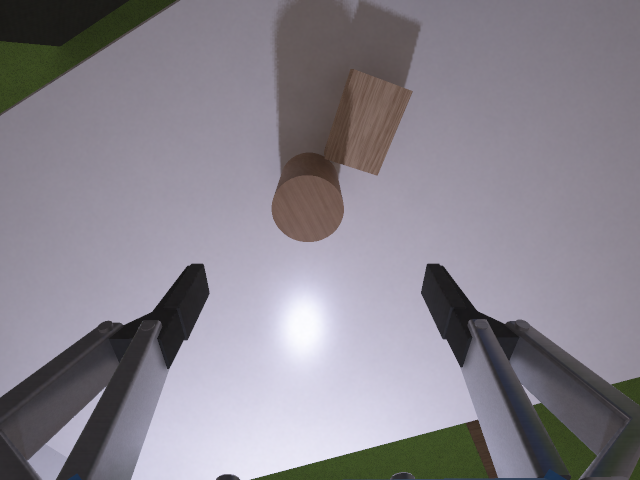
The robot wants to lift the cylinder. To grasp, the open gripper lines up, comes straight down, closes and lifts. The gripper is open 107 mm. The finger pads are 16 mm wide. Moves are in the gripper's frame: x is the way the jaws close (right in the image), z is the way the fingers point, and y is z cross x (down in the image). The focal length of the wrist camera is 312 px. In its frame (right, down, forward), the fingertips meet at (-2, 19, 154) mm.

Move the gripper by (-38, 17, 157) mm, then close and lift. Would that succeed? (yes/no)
no

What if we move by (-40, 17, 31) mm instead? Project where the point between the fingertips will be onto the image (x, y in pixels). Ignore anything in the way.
(249, 271)

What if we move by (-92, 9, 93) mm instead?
(196, 217)

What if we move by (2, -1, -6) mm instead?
(319, 284)

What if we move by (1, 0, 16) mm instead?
(317, 261)
